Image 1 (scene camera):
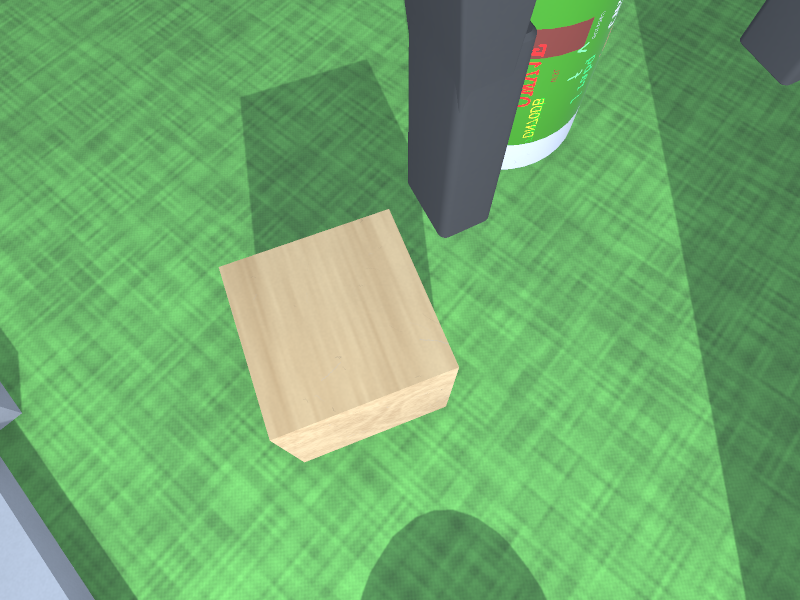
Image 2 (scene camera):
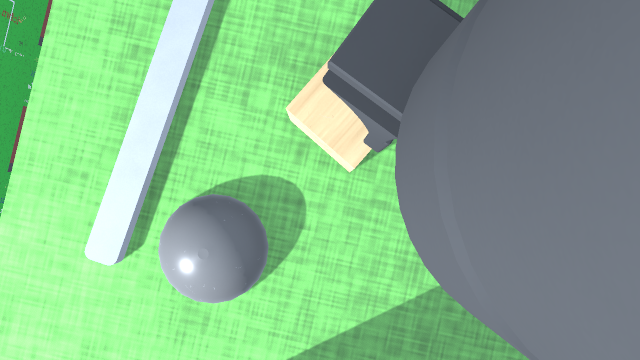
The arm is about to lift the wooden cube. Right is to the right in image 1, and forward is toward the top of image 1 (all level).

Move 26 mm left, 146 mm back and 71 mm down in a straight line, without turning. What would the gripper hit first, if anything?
Nothing
